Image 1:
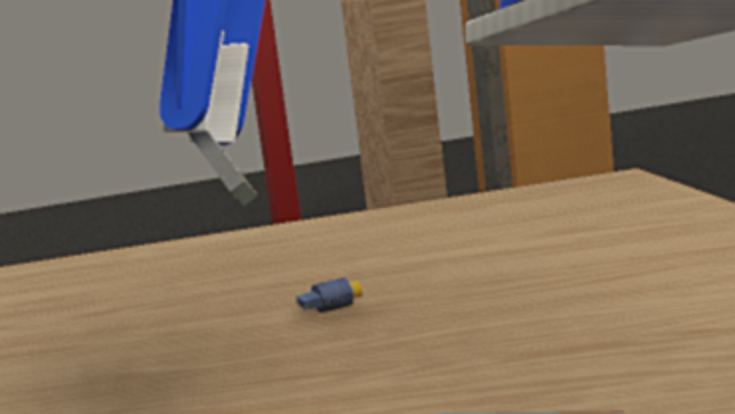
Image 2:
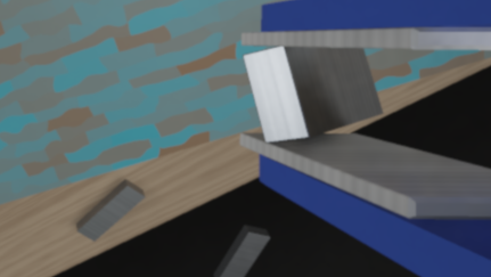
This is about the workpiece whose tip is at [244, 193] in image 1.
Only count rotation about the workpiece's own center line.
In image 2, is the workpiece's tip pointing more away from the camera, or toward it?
away

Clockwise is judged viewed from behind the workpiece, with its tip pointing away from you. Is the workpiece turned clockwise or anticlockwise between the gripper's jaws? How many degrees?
15° anticlockwise
